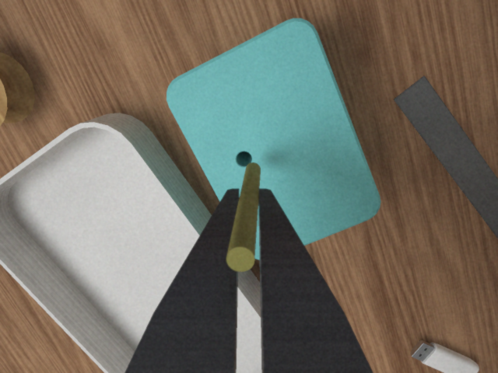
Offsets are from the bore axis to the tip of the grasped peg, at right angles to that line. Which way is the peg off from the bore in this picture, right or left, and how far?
Right, 4.2 mm

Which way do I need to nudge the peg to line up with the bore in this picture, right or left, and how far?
Left, 4.2 mm

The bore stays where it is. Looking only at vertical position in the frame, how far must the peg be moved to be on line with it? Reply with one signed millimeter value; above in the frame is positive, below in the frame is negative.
+1.5 mm

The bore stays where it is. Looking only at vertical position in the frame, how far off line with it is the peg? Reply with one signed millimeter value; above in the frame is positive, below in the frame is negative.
-1.5 mm

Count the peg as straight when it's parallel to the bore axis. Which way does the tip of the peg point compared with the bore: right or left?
Right

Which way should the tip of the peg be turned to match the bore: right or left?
Left

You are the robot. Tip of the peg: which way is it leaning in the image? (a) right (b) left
a
